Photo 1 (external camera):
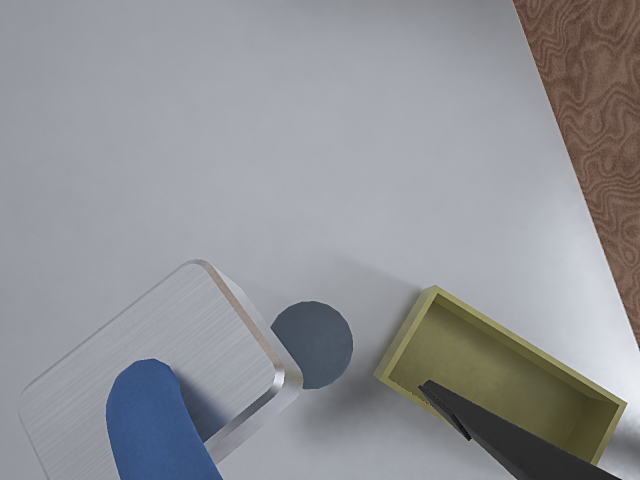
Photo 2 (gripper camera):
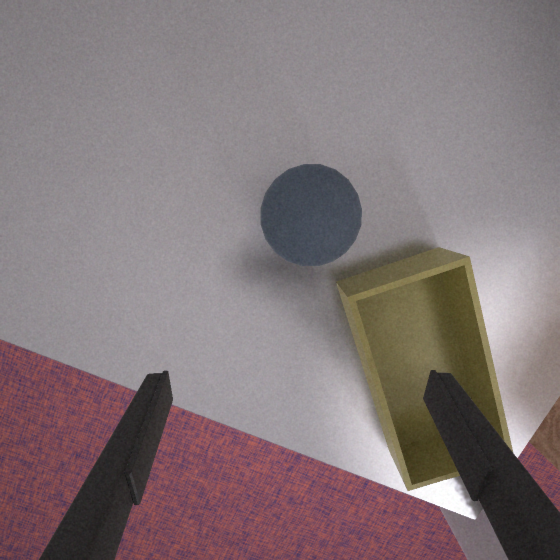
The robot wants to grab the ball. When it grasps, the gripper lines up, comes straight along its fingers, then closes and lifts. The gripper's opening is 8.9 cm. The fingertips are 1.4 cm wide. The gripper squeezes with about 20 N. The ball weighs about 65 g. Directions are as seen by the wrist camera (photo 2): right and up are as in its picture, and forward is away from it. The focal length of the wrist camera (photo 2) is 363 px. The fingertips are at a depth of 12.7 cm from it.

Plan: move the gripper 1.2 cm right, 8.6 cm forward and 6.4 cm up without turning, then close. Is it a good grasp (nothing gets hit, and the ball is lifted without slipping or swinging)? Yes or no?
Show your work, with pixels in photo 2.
Open fingertips: [235, 232] and [387, 233]
Their height above the table: 3.4 cm
Way in: clear.
The fingers overlap it by 2.3 cm from their tips.
Width at the pads: 5.6 cm
Once gripped, the pads press on it about 10° from head-on.
Weight: about 65 g
Center of mass: [310, 216]
The pads can hold that.
Answer: Yes
